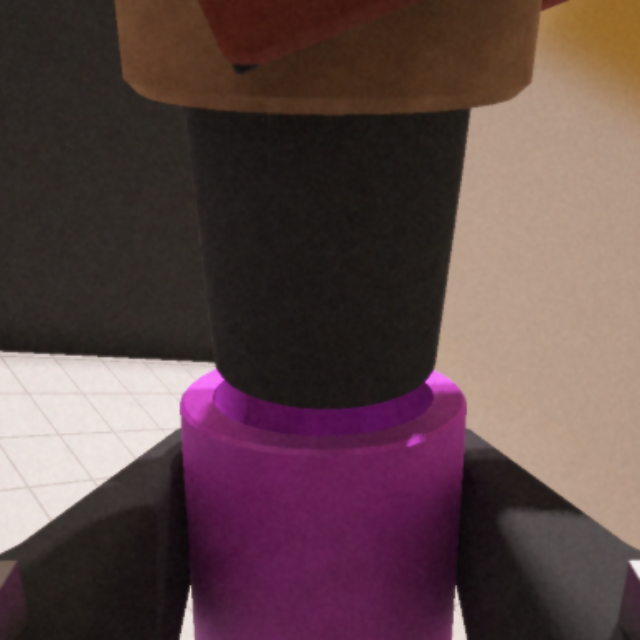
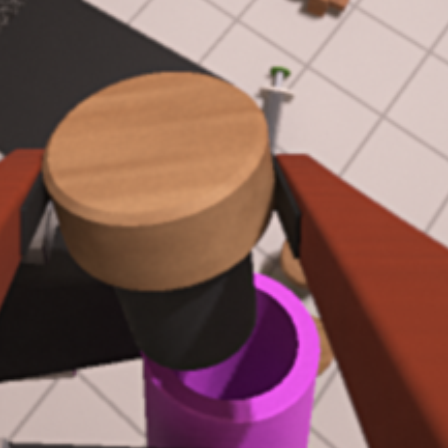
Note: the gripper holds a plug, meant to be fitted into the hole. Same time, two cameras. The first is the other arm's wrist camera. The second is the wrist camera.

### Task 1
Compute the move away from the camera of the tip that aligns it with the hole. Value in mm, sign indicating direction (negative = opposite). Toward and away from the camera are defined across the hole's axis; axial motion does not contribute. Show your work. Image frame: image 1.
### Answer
Image 1: tip at x=325, y=353, hole at x=323, y=391
Image 2: tip at x=193, y=313, hole at x=229, y=336
Let g be the gap along the axis, d the offset away from image 1's camera, and s the offset to the right in image 1
s ≈ 0.2 mm
In image 1 it looks 3.4 mm out along the axis: 0.94 g + 0.35 d = 3.4
In image 2 it looks -5.6 mm across the axis (right is positive): 1.0 d + 0.09 s = -5.6
Solving: g = 5.7 mm, d = -5.6 mm
So: 5.6
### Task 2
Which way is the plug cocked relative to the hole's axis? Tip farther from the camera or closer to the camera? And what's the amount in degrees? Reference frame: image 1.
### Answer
Farther, 9°
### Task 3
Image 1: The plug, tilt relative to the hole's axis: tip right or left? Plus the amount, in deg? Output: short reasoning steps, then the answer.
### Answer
Tip at x=325, y=353
20 mm back along its center line: x=326, y=119
If it were straight, that would be at x=325, y=117
The difference has a component of 1.7 px right
At about 12.64 px/mm, that's 1.7 / 12.64 = 0.1 mm
Its rear end leans asin(0.1 / 20) = 0° that way
So: 0°
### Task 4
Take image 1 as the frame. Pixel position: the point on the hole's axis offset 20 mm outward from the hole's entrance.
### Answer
x=323, y=184
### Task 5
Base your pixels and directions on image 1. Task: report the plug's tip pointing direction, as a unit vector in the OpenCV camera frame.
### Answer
[-0.01, 0.90, 0.44]
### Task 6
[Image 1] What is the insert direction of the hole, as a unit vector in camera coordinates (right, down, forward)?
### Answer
[0.00, 0.96, 0.30]
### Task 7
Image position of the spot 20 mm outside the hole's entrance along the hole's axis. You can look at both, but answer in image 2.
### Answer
x=232, y=244
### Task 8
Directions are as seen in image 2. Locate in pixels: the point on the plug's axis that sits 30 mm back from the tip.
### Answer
x=159, y=165
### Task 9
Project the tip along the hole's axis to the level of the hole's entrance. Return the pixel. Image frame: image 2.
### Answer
x=193, y=337
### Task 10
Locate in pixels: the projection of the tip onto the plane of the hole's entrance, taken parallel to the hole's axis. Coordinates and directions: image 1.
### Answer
x=324, y=412
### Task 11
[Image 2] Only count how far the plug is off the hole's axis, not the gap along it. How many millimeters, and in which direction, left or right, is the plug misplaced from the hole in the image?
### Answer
5.6 mm, left
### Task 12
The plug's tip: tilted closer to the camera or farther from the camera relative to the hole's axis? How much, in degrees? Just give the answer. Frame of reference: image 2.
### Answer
Farther, 1°
